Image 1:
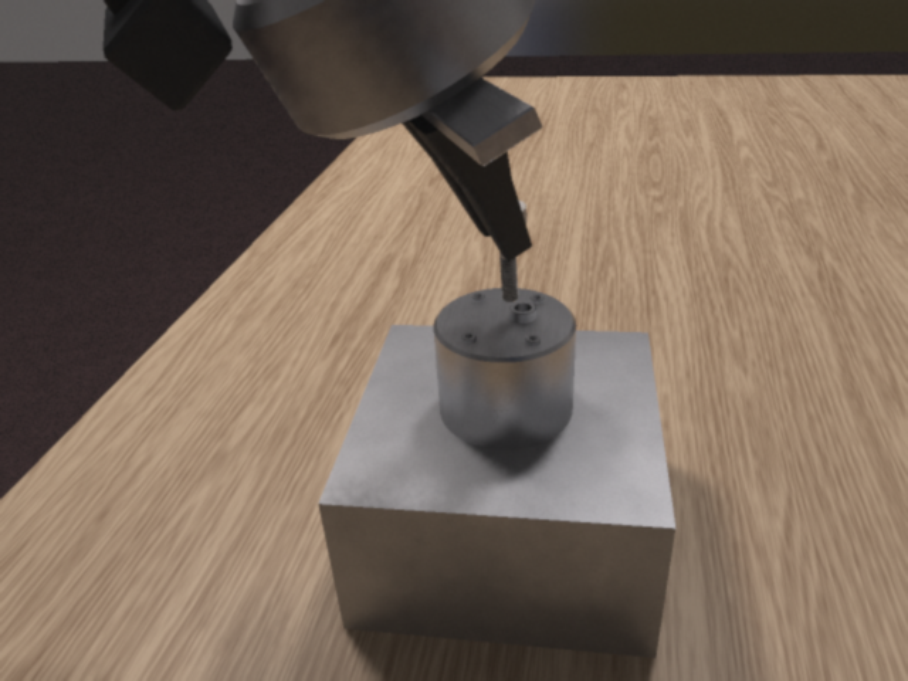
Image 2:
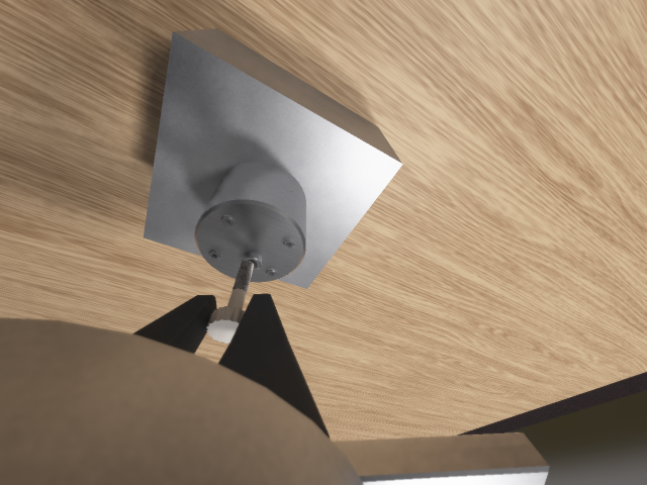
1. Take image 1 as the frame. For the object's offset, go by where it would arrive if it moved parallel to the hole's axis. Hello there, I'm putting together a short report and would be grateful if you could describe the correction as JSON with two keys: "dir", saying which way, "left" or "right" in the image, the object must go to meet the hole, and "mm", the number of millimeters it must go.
{"dir": "right", "mm": 4}

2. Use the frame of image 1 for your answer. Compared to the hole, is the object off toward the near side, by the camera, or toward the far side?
Toward the near side, 2 mm.

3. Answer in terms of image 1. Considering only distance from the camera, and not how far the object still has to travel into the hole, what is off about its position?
It is too close to the camera

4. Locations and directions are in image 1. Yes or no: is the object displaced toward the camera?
Yes
